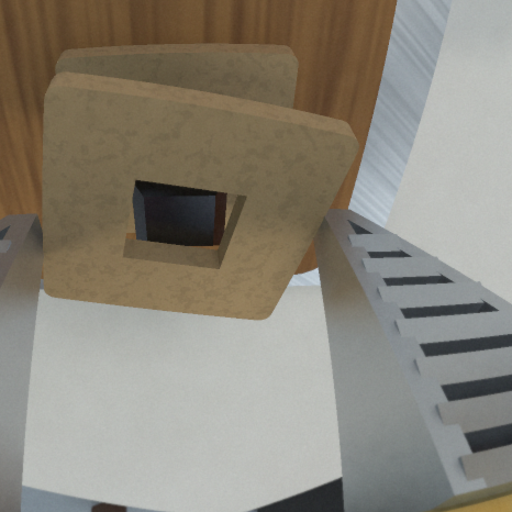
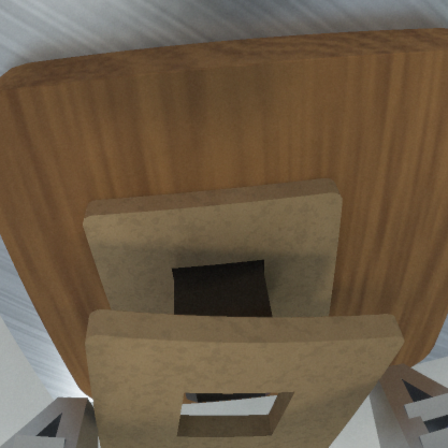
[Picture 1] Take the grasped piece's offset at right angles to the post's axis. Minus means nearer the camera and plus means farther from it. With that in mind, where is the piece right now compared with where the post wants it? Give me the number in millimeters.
-2.9 mm

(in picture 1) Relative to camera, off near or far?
Near

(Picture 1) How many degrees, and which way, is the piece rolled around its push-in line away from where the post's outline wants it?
12° clockwise.

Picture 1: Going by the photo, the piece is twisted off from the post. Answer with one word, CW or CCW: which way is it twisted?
CW

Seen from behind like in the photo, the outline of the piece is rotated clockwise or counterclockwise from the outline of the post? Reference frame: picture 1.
clockwise

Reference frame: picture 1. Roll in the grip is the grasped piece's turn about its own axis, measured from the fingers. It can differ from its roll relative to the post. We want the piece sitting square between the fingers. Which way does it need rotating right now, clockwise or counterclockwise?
It needs rotating counterclockwise, by 12°.
